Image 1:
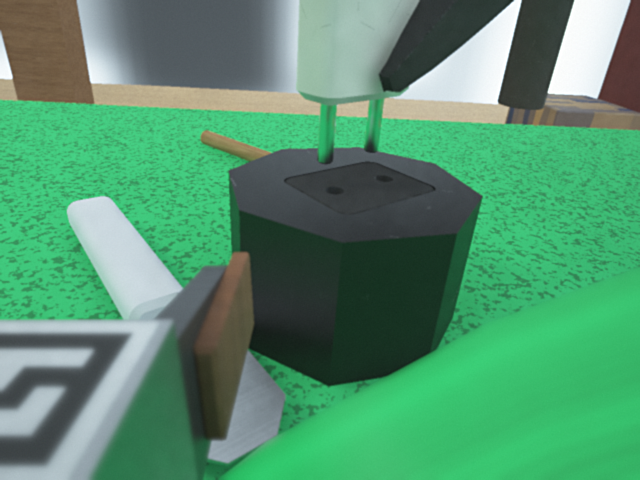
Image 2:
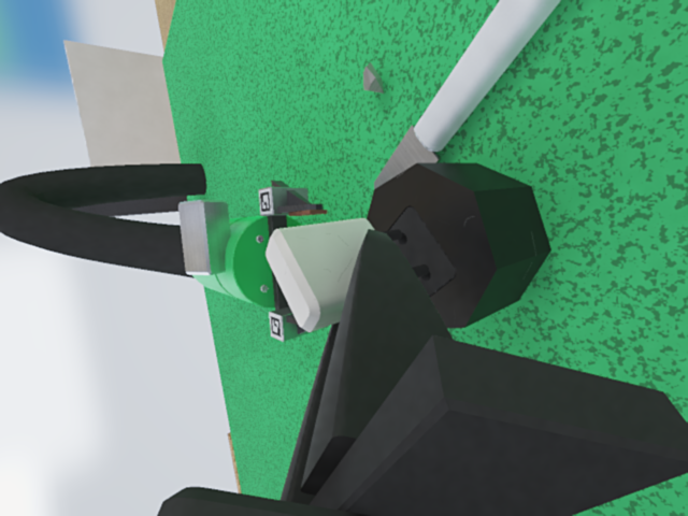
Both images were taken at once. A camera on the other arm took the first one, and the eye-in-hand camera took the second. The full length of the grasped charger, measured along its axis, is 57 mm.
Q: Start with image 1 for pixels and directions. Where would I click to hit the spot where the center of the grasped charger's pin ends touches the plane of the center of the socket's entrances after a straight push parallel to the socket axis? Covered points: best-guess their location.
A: [347, 177]
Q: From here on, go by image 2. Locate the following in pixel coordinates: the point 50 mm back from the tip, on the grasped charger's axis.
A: [304, 276]
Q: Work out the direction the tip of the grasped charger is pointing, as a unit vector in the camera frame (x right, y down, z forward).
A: [0.81, -0.17, 0.57]
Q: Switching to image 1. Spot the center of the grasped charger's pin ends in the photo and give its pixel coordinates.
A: [348, 156]
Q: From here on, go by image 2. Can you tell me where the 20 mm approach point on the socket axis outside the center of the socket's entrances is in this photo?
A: [379, 264]
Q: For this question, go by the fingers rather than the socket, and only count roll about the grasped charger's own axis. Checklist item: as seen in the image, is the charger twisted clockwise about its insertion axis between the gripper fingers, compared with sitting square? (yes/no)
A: Yes
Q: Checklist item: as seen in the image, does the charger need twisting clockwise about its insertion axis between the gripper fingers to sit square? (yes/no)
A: No
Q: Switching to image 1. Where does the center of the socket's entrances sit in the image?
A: [360, 184]
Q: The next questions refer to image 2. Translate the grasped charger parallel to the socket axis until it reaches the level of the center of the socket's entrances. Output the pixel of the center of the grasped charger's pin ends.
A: [422, 248]
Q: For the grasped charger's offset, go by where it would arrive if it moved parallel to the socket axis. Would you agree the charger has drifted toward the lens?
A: Yes
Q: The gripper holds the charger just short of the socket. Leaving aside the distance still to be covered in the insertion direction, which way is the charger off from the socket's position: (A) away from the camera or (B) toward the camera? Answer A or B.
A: B
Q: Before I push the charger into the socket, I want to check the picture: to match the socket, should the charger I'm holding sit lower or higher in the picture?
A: lower
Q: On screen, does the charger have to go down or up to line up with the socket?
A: Down
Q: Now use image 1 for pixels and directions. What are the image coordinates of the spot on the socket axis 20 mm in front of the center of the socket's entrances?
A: [367, 113]
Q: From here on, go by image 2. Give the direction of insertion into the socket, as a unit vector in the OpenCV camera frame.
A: [0.81, -0.17, 0.57]
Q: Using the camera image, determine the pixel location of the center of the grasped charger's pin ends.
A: [411, 251]
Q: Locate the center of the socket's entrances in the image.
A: [413, 256]
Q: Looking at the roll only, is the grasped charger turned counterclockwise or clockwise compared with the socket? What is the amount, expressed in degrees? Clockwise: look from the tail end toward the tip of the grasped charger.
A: Counterclockwise, 5°
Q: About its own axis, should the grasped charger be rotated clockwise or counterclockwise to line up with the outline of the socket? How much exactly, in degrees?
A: Clockwise, 5°
